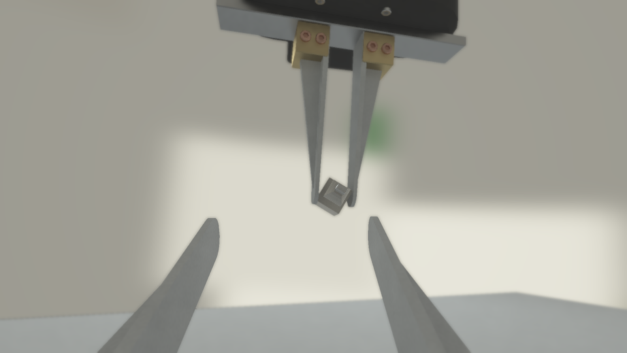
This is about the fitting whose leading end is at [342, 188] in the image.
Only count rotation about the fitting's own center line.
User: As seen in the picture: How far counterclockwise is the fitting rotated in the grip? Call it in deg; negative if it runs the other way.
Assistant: -27
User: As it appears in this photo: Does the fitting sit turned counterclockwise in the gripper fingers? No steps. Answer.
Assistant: No
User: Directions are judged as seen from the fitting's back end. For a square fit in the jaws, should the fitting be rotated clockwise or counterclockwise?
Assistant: Clockwise
